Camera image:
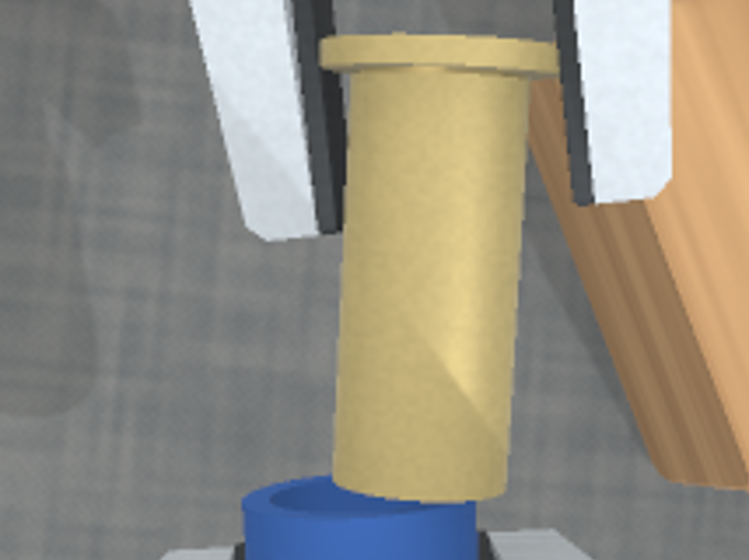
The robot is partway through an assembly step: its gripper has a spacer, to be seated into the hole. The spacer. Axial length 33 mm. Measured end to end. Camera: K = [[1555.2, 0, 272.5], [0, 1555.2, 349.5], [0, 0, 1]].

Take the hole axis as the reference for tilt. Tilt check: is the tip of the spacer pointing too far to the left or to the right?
left

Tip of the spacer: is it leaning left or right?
Left.

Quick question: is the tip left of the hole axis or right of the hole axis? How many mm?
Right, 4.7 mm

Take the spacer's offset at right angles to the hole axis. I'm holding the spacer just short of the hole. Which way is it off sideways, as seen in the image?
Right.

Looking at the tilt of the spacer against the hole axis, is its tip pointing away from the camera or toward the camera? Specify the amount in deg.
Away, 0.7 deg

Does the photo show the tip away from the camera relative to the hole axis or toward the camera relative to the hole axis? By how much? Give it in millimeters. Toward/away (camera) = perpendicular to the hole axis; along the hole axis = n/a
Toward, 1.4 mm

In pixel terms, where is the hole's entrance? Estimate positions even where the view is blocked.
(357, 493)

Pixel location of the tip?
(418, 482)

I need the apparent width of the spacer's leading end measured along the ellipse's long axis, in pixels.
173 px

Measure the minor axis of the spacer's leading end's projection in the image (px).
35 px

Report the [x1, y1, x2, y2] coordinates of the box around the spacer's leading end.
[333, 465, 506, 501]

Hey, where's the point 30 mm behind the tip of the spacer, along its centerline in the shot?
(439, 85)

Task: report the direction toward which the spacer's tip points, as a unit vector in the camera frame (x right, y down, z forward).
[-0.04, 0.99, 0.12]

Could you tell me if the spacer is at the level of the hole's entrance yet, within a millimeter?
Yes

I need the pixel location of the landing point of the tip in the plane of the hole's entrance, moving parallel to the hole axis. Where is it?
(419, 494)
